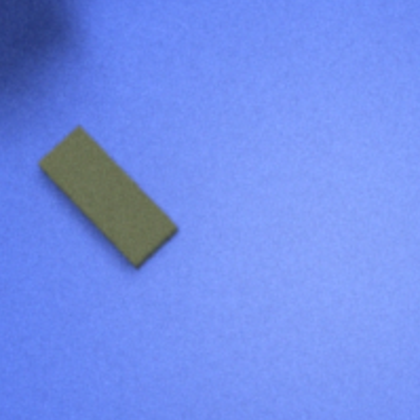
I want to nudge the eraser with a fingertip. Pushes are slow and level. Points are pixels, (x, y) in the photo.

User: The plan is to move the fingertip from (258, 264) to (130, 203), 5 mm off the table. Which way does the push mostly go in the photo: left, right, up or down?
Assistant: left

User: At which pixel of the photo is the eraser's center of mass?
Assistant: (108, 197)

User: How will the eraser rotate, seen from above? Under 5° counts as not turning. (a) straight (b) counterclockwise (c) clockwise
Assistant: a
